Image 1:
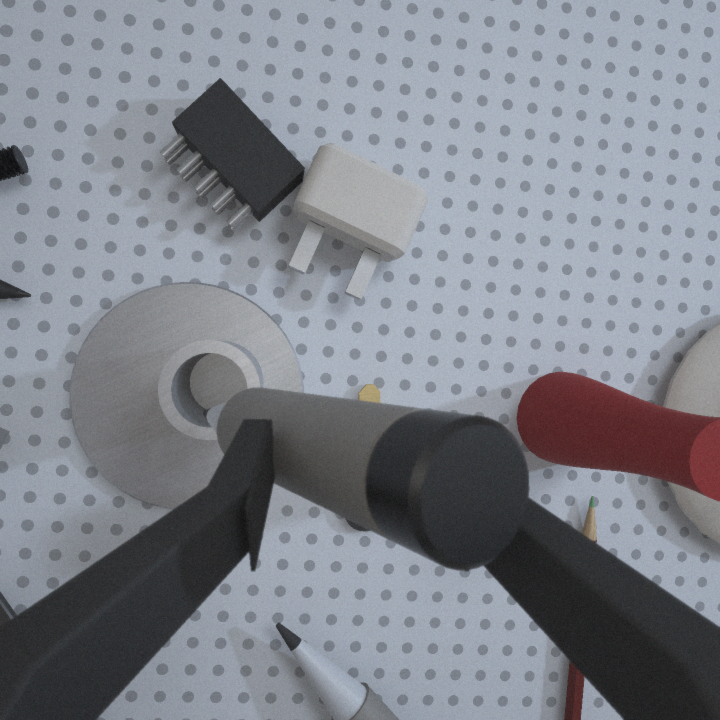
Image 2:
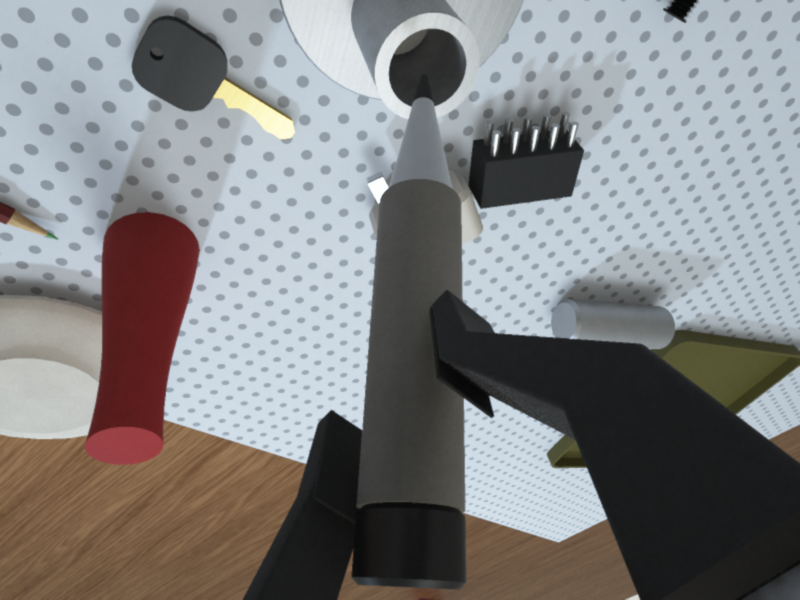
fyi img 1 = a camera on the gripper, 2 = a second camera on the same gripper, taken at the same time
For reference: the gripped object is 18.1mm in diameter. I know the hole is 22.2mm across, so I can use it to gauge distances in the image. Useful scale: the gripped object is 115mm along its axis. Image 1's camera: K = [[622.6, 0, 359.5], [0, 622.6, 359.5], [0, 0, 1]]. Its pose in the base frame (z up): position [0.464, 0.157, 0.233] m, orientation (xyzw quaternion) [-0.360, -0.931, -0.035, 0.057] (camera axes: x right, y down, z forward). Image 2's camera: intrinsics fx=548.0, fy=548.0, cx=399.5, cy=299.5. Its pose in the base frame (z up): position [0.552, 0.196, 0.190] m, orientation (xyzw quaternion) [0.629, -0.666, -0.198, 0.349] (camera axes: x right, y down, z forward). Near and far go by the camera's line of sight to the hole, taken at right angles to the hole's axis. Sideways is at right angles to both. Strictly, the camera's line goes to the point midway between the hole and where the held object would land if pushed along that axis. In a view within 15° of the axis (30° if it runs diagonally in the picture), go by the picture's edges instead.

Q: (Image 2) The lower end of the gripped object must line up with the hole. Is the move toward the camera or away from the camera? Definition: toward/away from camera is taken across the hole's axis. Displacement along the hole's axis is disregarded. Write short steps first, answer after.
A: Leading end at (424, 77), hole at (427, 70)
Gap along the axis ≈ 11.9 mm
Pushed straight in, it lands at (413, 58)
Its miss has a component of 18.2 px toward the camera
Scale that way ≈ 3.45 px/mm
Offset = 18.2 / 3.45 = 5.3 mm
Answer: Away
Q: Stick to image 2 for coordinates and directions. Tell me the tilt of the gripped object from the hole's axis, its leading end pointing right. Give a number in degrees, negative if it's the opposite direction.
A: 21
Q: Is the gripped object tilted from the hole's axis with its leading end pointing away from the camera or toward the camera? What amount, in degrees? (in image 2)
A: 7 degrees toward
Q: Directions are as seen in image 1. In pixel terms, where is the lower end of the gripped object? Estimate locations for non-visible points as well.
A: (206, 413)
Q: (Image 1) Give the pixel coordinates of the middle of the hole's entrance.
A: (209, 390)
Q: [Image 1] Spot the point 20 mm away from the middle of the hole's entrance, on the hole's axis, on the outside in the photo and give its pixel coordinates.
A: (201, 395)
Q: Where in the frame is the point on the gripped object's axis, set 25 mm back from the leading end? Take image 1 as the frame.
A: (234, 421)
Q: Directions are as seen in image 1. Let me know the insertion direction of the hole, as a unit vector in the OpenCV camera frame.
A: [-0.13, -0.02, 0.99]
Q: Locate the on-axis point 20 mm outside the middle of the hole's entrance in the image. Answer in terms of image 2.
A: (447, 103)
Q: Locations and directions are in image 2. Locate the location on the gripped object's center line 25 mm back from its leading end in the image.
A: (421, 151)
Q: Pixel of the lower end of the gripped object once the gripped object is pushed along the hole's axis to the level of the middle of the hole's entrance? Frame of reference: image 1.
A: (210, 408)
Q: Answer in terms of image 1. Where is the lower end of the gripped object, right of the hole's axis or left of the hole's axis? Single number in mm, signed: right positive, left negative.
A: 0.3
